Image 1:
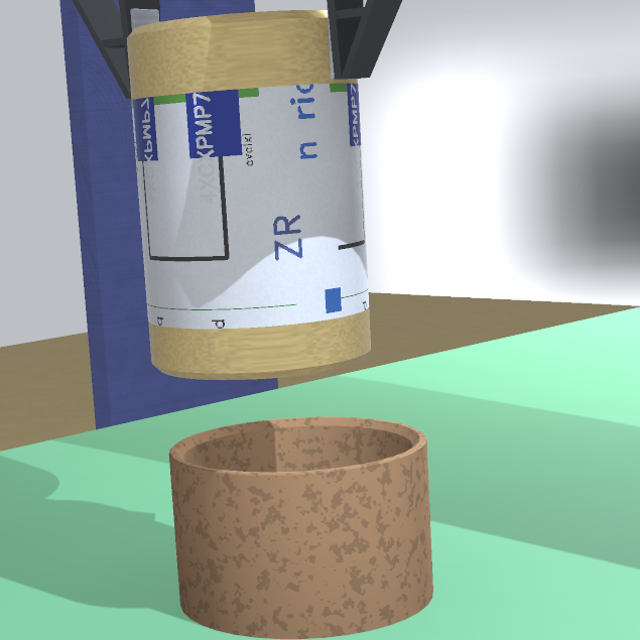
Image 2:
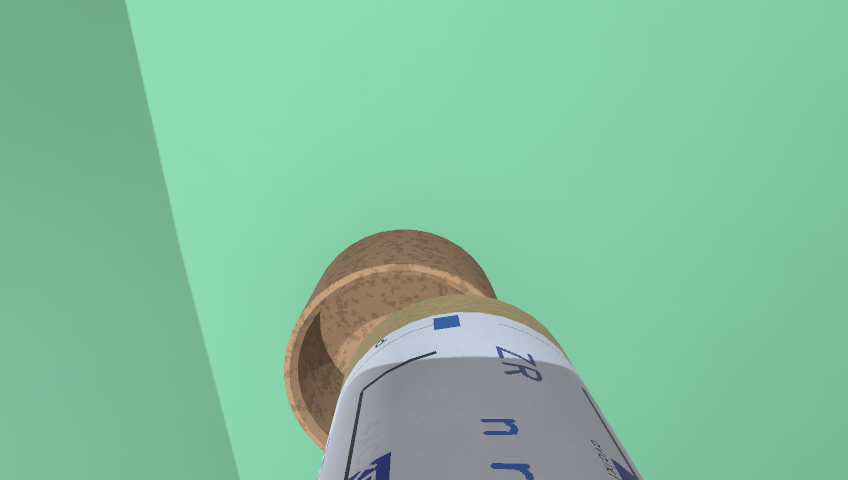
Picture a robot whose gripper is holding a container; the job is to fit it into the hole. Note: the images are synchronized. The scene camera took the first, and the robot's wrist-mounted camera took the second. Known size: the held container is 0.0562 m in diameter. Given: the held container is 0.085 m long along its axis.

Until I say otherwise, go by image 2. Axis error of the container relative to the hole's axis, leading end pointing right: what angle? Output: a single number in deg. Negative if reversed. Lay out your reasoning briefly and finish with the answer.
Leading end at (457, 400)
20 mm back along its center line: (465, 452)
If it were straight, that would be at (465, 452)
The difference has a component of 0.0 px right
At about 4.85 px/mm, that's 0.0 / 4.85 = 0.0 mm
Its tail end leans asin(0.0 / 20) = 0° that way
=> 0

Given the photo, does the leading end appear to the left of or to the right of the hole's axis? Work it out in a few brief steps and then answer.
Leading end at (457, 400), hole at (402, 377)
Gap along the axis ≈ 24.8 mm
Pushed straight in, it lands at (450, 354)
Its miss has a component of 49.6 px right
Scale that way ≈ 3.44 px/mm
Offset = 49.6 / 3.44 = 14.4 mm
=> Right

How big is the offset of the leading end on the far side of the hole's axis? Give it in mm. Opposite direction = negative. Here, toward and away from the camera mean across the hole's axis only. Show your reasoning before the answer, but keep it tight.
Image 2: leading end at (457, 400), hole at (402, 377)
Image 1: leading end at (261, 361), hole at (296, 442)
Let g be the gap along the axis, d the offset away from image 2's camera, and s the offset to the right in image 2
s ≈ 14.4 mm
In image 2 it looks 5.0 mm out along the axis: 0.48 g + 0.87 d - 0.08 s = 5.0
In image 1 it looks 21.2 mm out along the axis: 0.98 g + 0.17 d - 0.13 s = 21.2
Solving: g = 24.7 mm, d = -6.5 mm
=> -6.5
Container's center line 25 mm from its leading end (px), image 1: (255, 264)
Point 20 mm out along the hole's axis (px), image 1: (292, 369)
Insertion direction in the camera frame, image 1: [0.07, 0.98, 0.17]
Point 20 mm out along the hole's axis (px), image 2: (400, 416)
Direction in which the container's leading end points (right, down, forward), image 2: [-0.02, -0.24, 0.97]
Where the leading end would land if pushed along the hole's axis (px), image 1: (267, 455)

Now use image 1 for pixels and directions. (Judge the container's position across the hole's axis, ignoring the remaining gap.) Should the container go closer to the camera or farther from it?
Farther

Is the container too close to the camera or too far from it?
Too close
